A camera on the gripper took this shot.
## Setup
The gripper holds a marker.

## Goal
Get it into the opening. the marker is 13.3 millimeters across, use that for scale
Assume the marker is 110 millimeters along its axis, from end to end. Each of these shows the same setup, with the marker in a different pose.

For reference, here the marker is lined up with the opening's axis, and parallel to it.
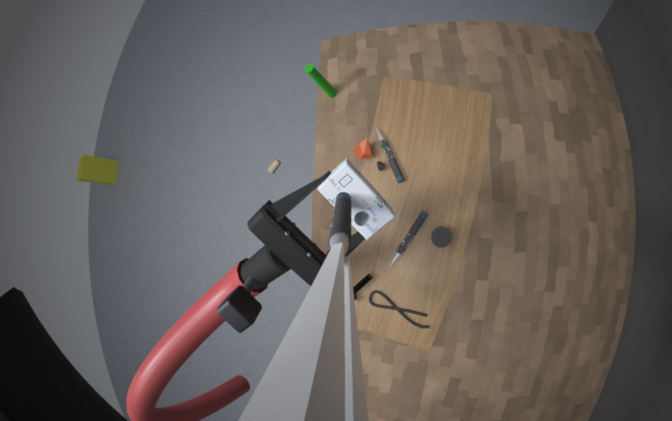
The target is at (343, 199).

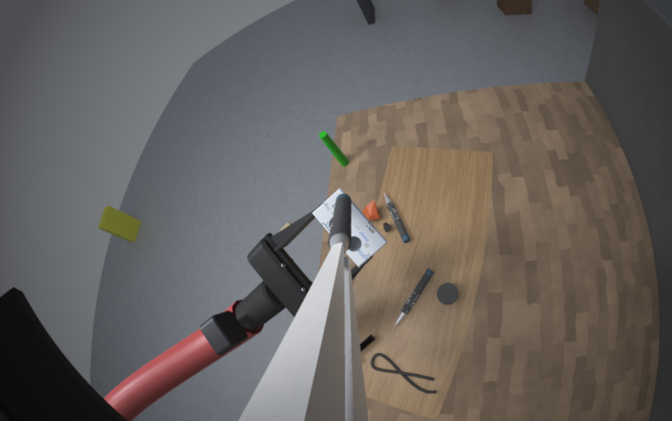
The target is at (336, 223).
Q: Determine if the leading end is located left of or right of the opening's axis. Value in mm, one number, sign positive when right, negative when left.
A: 8

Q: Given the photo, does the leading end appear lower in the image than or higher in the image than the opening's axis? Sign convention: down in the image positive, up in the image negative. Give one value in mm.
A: -20

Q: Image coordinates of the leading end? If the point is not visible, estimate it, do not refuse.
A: (343, 200)

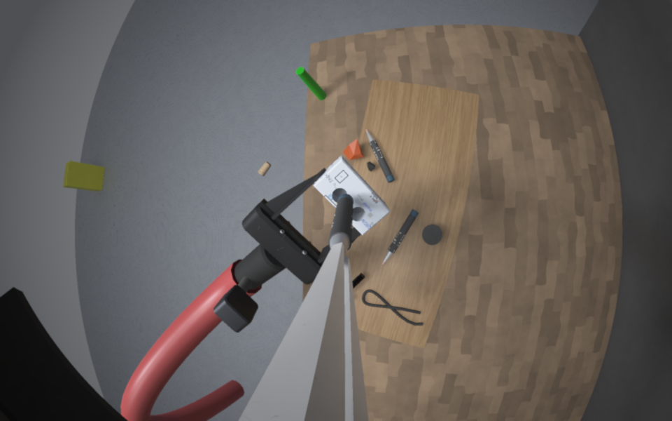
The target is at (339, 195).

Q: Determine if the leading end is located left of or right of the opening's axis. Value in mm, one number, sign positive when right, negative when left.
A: 5

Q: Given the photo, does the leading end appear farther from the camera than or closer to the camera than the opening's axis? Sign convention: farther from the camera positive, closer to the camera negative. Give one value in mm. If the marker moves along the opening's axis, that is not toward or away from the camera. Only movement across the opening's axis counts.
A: 3

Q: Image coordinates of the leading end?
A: (345, 200)

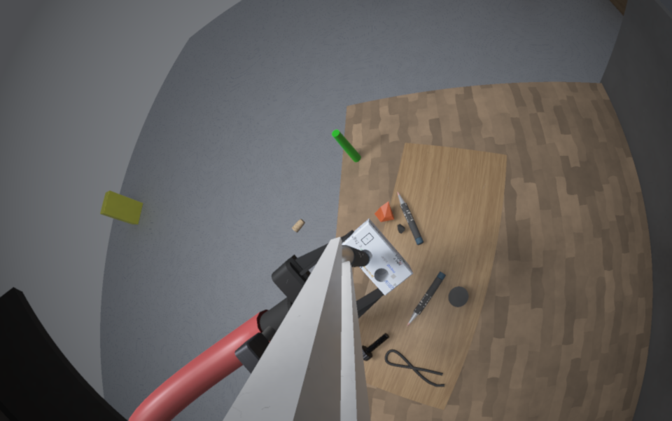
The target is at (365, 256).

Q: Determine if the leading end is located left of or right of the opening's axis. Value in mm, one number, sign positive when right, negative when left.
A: -2

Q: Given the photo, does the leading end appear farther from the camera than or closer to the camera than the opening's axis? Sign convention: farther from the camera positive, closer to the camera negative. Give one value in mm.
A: -1

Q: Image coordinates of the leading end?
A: (362, 259)

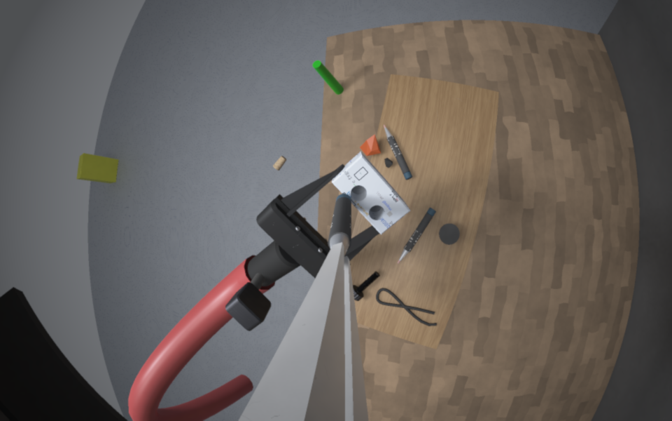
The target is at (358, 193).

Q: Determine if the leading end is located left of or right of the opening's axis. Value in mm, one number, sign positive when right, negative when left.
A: -13

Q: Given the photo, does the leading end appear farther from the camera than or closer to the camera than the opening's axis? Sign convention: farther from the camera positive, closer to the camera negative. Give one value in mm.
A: 7

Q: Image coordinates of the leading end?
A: (343, 200)

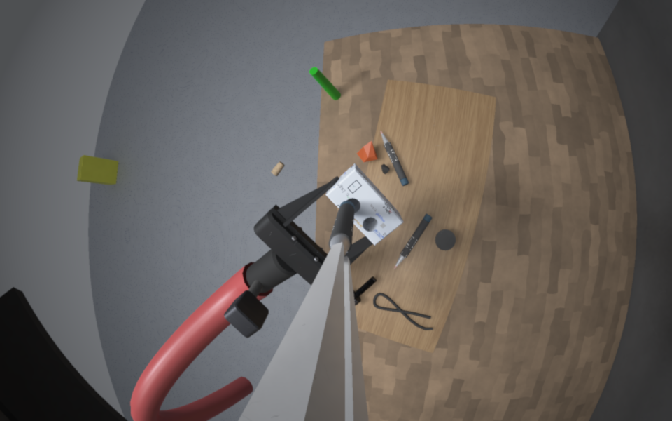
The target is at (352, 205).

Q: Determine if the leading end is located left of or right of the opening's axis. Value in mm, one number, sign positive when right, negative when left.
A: -5

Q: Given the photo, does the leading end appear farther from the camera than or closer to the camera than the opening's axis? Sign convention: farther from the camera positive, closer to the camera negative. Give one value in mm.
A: 2

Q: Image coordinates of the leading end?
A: (347, 207)

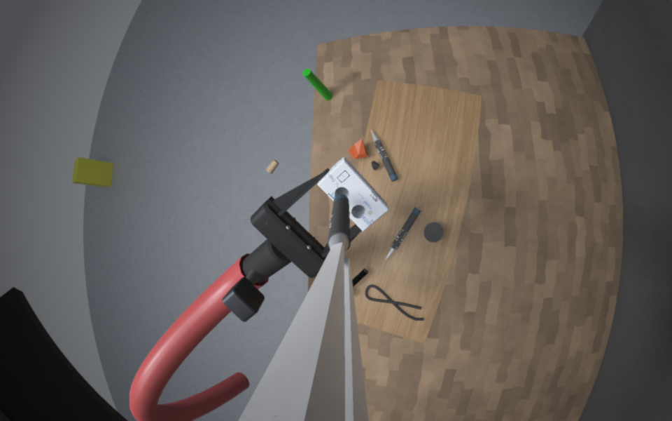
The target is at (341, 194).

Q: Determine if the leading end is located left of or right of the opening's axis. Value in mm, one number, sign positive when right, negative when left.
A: 0

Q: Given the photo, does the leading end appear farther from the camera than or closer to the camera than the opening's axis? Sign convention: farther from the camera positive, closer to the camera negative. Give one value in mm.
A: 0

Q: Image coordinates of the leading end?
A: (341, 201)

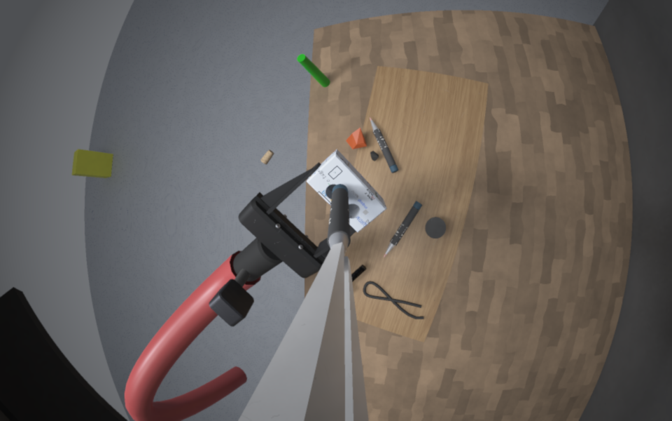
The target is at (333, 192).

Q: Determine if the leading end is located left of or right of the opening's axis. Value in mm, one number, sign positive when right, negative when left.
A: 5

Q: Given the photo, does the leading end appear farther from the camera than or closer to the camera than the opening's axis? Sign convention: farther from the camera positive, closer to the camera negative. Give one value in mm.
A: -2

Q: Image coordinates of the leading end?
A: (340, 190)
